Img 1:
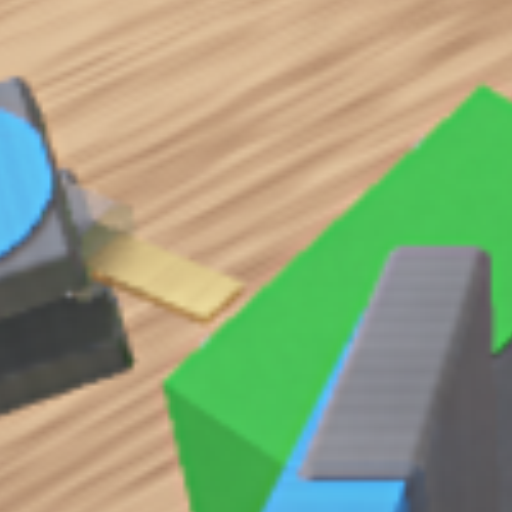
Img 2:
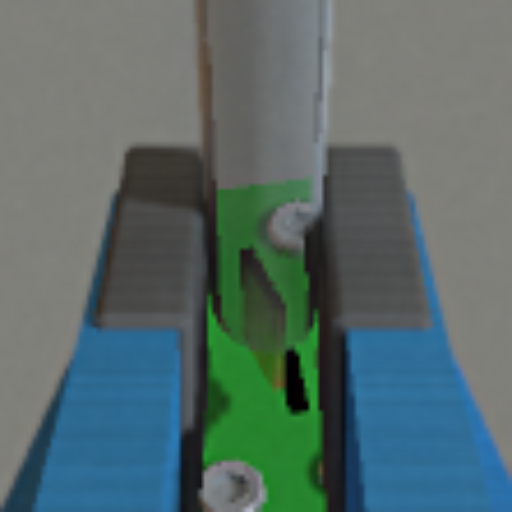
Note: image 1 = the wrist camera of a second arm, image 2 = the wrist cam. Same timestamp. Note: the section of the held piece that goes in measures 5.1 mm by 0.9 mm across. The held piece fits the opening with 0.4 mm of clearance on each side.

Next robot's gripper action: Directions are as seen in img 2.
Tilt the held piece's back end 10° away from the viewer, pivoting on its leading end. Turn it 17° clockwise, as seen from its back end. Shift the held piece 2 mm to the right and 3 mm away from the viewer. Then push it straight in.
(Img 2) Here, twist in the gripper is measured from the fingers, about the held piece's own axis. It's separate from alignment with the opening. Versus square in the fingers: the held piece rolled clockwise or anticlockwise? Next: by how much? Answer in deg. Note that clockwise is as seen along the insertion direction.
27° anticlockwise
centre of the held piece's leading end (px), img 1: (225, 304)
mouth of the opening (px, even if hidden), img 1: (317, 309)
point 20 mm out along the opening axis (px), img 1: (111, 176)
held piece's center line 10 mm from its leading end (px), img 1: (109, 255)
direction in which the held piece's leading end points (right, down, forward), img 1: [0.90, 0.35, -0.26]
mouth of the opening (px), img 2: (293, 381)
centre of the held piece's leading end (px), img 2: (262, 360)
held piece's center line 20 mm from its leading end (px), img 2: (262, 236)
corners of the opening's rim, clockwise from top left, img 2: (275, 351), (296, 347), (310, 412), (289, 415)
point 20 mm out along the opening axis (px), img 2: (293, 219)
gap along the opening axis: 7 mm
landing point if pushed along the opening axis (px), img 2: (263, 412)
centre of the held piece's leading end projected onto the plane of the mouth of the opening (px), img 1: (298, 352)
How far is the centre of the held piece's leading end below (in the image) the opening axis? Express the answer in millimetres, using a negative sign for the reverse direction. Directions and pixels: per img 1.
3
